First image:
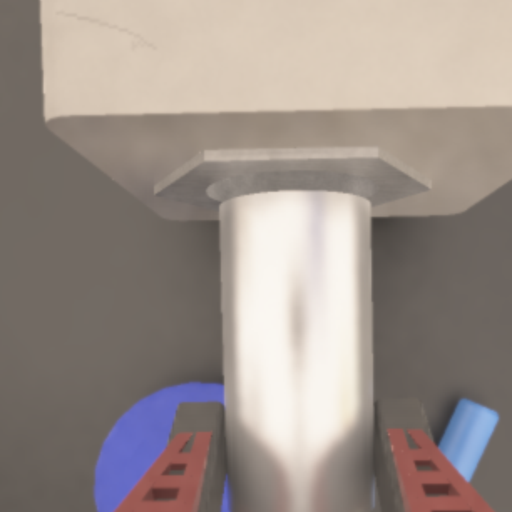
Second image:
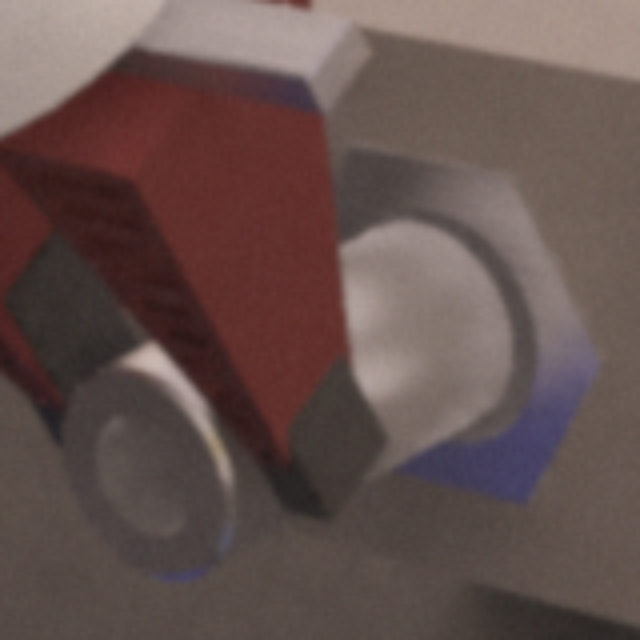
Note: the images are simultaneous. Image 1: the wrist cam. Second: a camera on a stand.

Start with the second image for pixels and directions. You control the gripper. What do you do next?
It's lined up and straight, so slide it straight in.
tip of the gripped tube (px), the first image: [294, 207]
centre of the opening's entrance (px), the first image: [292, 192]
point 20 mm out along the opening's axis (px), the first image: [294, 297]
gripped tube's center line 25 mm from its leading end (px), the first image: [297, 339]
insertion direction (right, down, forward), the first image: [-0.02, -1.00, -0.04]
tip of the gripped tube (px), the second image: [426, 324]
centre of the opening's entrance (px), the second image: [439, 326]
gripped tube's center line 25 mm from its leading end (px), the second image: [307, 388]
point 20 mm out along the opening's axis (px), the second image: [344, 376]
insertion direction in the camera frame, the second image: [0.60, -0.41, 0.69]
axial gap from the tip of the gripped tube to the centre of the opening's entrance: 3.0 mm
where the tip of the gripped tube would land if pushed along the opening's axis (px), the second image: [440, 317]
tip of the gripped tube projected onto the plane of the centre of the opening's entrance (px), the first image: [294, 190]
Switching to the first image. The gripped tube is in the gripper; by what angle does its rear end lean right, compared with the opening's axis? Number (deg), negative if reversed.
0
